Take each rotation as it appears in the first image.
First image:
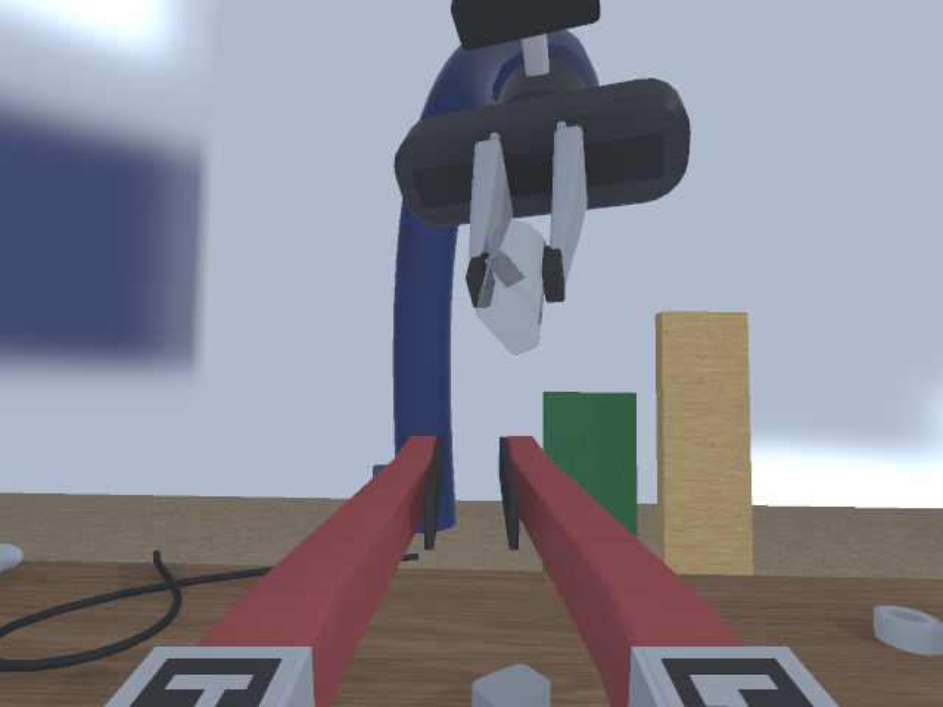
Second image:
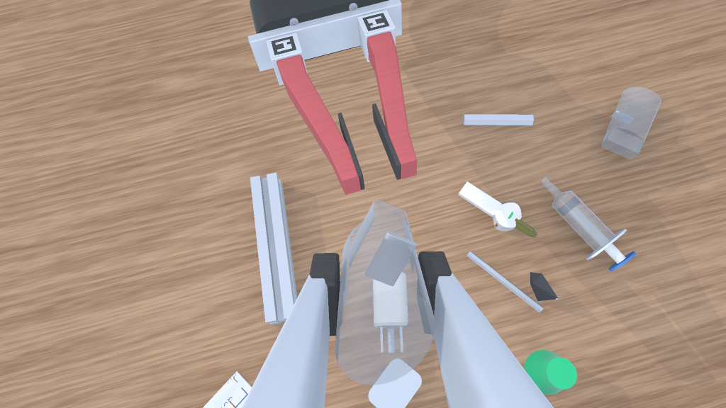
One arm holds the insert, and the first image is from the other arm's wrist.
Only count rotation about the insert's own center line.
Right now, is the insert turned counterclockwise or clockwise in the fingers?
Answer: counterclockwise
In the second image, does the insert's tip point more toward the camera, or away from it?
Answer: away
